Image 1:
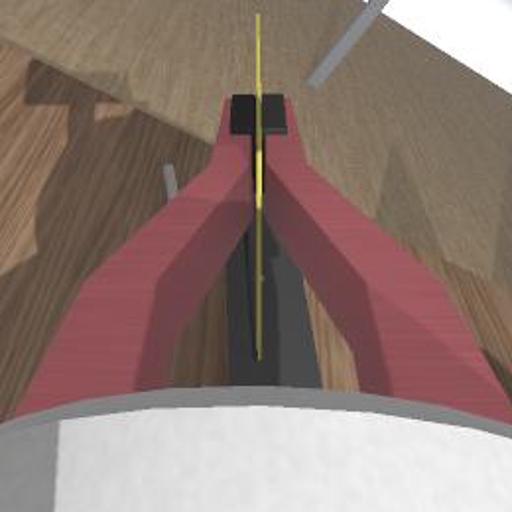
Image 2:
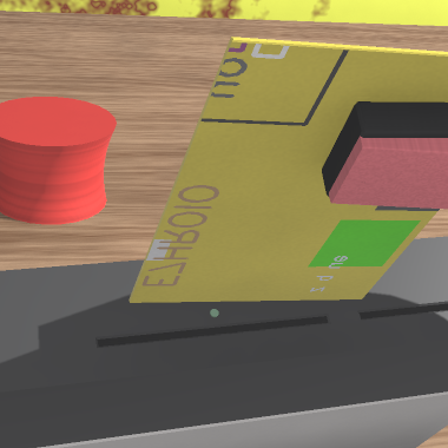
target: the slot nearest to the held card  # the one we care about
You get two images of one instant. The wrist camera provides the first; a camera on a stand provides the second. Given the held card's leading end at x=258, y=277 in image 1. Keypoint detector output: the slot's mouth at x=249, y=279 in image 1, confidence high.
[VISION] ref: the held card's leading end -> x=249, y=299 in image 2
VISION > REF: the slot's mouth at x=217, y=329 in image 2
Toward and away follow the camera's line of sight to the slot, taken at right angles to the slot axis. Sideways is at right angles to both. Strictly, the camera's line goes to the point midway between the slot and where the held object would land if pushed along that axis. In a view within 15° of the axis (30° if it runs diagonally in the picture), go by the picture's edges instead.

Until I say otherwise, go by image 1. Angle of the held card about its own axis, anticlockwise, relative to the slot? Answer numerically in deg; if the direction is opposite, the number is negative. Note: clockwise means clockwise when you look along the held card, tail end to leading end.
-4

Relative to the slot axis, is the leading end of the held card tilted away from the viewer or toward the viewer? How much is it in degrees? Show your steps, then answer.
Leading end at x=258, y=277
50 mm back along its center line: x=258, y=172
If it were straight, that would be at x=257, y=170
The difference has a component of 1.2 px toward the viewer
At about 2.53 px/mm, that's 1.2 / 2.53 = 0.5 mm
Its tail end leans asin(0.5 / 50) = 1° that way, so its leading end points away from the viewer
Answer: Away, 1°

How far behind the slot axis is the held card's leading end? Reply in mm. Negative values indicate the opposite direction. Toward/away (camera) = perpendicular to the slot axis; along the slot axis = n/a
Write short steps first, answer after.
Image 1: leading end at x=258, y=277, slot at x=249, y=279
Image 2: leading end at x=249, y=299, slot at x=217, y=329
Let g be the gap along the axis, d the offset away from image 1's camera, and s the offset to the right in image 1
s ≈ 3.0 mm
In image 1 it looks 0.7 mm out along the axis: 0.55 g + 0.83 d - 0.01 s = 0.7
In image 2 it looks 9.4 mm out along the axis: 0.46 g - 0.53 d + 0.72 s = 9.4
Solving: g = 9.5 mm, d = -5.4 mm
Answer: -5.4

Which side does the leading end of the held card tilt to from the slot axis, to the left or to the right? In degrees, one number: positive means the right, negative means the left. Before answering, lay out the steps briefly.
Leading end at x=258, y=277
50 mm back along its center line: x=258, y=172
If it were straight, that would be at x=257, y=170
The difference has a component of 0.9 px to the right
At about 3.54 px/mm, that's 0.9 / 3.54 = 0.3 mm
Its tail end leans asin(0.3 / 50) = 0° that way
Answer: 0

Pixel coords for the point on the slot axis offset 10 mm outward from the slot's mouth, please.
x=249, y=262

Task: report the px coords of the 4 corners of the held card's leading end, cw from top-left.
x=256, y=217, x=258, y=217, x=260, y=355, x=257, y=355

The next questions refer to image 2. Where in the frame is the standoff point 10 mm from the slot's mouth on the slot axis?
x=228, y=311

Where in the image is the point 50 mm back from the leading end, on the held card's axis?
x=325, y=180

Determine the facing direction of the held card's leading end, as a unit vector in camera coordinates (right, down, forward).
[-0.26, 0.49, 0.83]

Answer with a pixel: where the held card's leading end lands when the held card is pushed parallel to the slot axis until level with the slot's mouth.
x=238, y=317

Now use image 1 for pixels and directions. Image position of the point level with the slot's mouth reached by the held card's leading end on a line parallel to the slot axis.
x=258, y=293

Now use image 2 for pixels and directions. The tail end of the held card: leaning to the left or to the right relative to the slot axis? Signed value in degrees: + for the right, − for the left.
0
